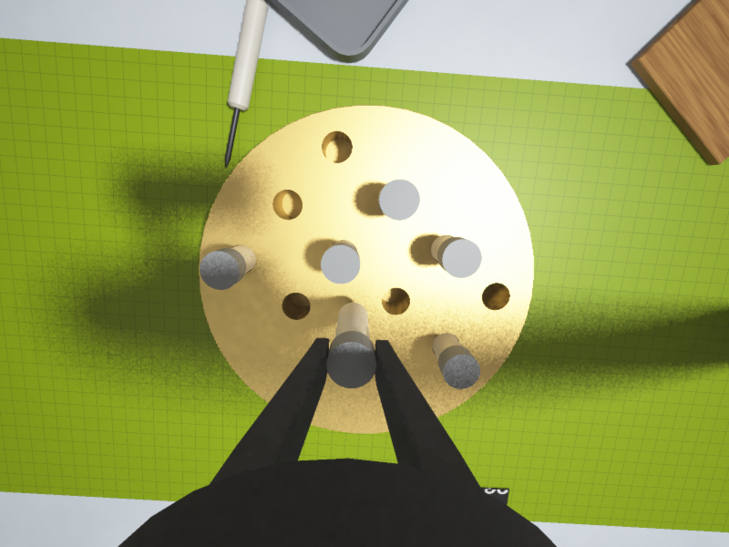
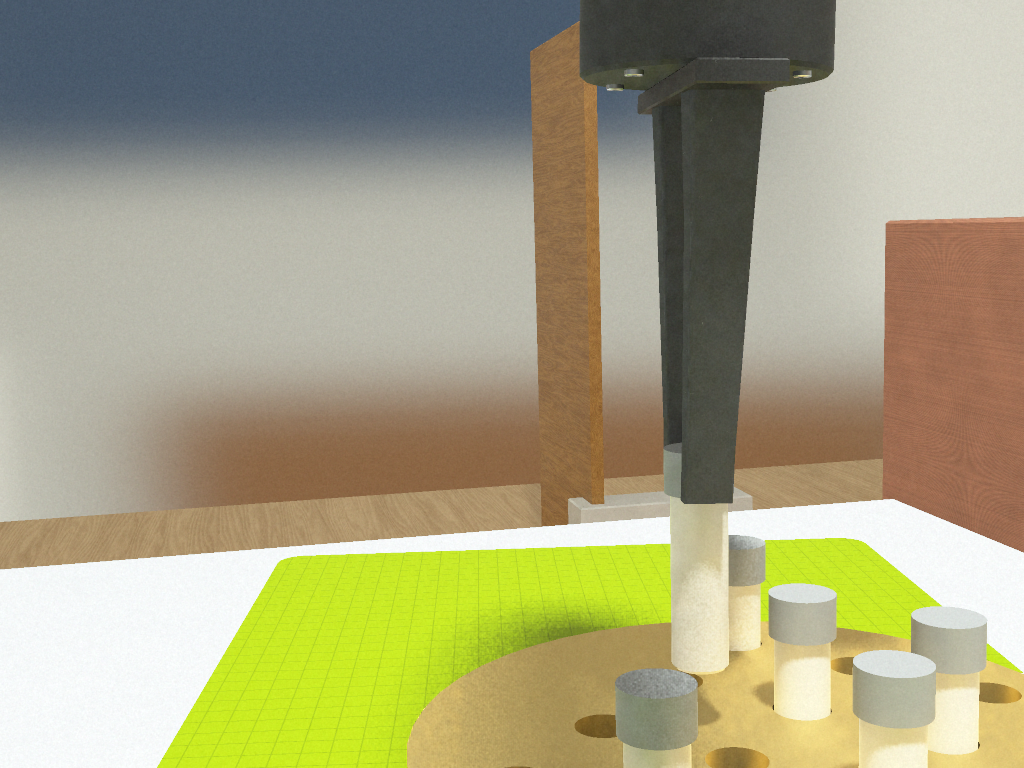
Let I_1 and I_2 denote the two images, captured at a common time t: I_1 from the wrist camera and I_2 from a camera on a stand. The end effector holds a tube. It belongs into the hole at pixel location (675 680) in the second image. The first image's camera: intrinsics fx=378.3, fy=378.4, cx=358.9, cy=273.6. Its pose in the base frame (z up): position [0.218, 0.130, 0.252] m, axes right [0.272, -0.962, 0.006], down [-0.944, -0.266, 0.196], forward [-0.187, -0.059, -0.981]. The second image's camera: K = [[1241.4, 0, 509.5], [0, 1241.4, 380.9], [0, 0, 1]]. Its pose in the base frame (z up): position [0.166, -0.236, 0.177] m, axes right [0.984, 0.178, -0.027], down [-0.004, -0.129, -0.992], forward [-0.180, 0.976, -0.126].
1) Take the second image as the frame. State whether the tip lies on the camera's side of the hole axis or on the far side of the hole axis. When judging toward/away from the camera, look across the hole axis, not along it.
Camera's side
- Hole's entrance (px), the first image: (296, 306)
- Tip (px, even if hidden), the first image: (353, 316)
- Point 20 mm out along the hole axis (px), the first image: (290, 316)
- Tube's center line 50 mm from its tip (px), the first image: (351, 351)
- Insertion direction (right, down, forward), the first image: [-0.01, -0.20, 0.98]
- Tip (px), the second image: (700, 665)
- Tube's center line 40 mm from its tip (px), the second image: (699, 530)
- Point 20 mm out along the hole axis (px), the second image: (675, 620)
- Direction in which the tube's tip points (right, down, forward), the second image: [0.03, 0.99, 0.13]
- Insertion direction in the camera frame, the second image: [0.03, 0.99, 0.13]
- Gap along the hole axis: 17.7 mm
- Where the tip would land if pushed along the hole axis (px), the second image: (700, 723)
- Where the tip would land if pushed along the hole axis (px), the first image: (353, 307)
